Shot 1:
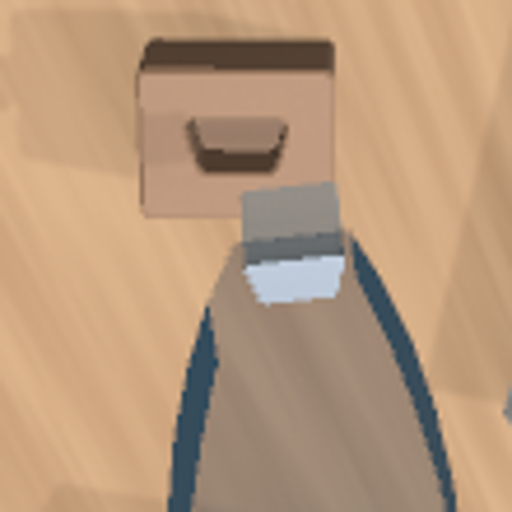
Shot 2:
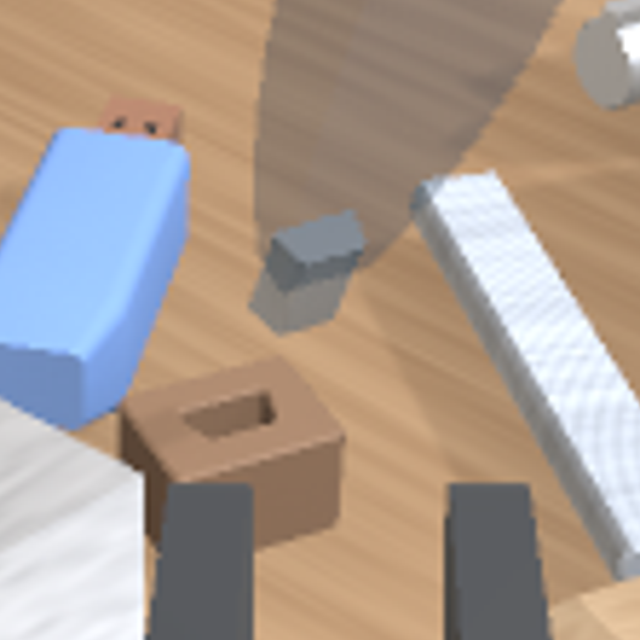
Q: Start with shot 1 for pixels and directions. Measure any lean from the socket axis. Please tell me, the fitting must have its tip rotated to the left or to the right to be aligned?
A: To the right.
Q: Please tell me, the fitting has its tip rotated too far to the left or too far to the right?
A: Too far to the left.
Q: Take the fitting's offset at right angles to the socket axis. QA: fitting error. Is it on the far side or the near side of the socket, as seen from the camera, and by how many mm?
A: Far side, 1 mm
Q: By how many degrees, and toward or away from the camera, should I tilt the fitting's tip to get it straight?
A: 18 degrees, away from the camera.
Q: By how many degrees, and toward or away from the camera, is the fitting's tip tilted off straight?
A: 18 degrees, toward the camera.
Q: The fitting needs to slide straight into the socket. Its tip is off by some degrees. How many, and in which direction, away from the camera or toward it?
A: 18 degrees, toward the camera.
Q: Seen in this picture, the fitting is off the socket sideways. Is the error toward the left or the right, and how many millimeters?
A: Toward the right, 5 mm
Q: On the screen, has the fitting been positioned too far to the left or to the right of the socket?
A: It has been positioned too far to the right.
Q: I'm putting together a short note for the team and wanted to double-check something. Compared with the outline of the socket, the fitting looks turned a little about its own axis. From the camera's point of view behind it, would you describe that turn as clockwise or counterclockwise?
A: Counterclockwise
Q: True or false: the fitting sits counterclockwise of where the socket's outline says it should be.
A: True.
